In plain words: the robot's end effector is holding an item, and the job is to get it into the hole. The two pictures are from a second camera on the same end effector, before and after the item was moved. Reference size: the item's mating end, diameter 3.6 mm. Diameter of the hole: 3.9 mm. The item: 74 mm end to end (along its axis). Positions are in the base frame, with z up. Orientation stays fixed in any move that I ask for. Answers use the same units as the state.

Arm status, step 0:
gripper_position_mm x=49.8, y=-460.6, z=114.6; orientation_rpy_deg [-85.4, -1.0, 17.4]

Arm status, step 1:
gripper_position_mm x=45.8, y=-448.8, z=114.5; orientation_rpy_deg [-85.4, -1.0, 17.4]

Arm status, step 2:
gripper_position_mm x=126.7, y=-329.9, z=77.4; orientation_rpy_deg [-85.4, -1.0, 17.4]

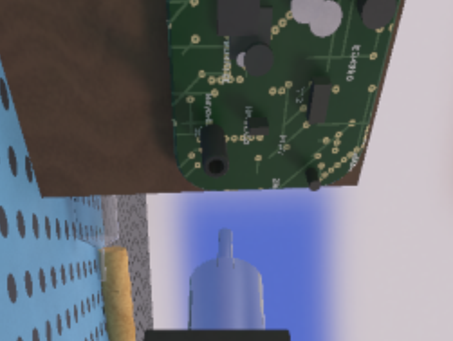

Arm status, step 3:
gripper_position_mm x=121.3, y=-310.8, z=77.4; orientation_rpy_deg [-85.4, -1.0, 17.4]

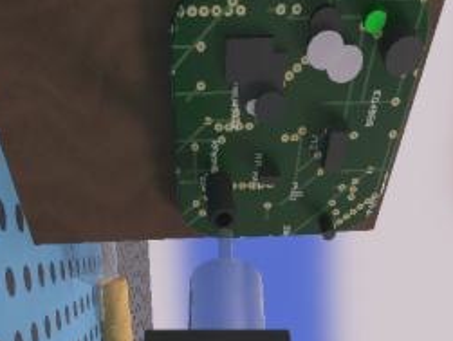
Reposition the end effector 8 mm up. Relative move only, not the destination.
x=0.0, y=0.0, z=8.0
